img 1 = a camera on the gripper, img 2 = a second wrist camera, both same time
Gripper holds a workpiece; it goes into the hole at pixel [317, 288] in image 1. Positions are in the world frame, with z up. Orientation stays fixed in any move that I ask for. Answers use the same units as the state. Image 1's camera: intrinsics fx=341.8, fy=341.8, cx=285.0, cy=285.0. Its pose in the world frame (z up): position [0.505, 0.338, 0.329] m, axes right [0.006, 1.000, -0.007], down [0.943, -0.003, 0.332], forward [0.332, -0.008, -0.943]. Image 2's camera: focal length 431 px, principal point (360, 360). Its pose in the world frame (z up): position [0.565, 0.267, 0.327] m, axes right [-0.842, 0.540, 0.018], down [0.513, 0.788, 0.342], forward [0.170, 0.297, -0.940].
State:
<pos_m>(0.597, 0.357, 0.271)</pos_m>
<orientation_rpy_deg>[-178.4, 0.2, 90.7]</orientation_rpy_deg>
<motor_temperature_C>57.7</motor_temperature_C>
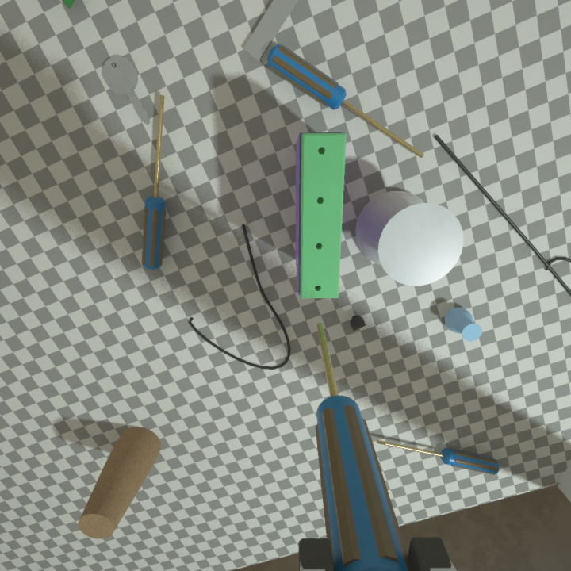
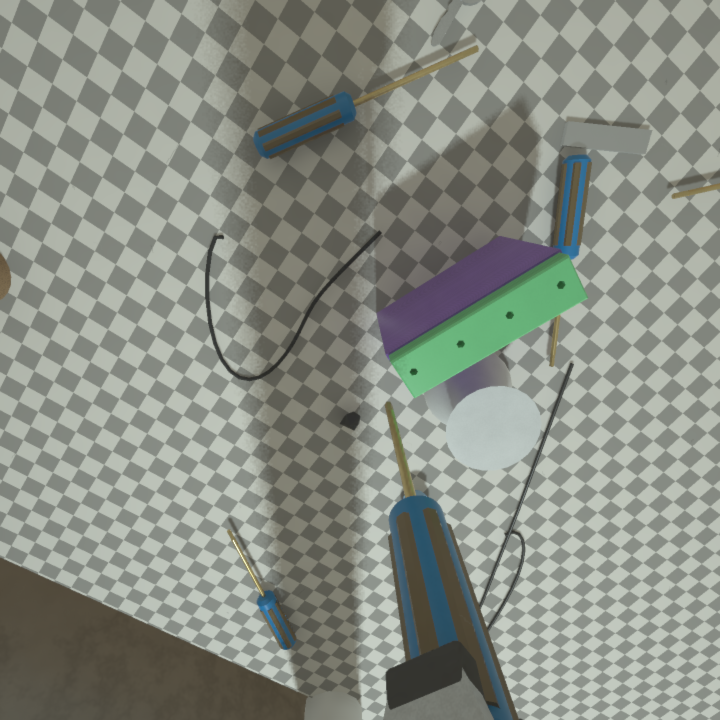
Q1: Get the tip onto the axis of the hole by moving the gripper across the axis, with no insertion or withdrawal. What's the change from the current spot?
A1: (-0.018, 0.000, 0.000)
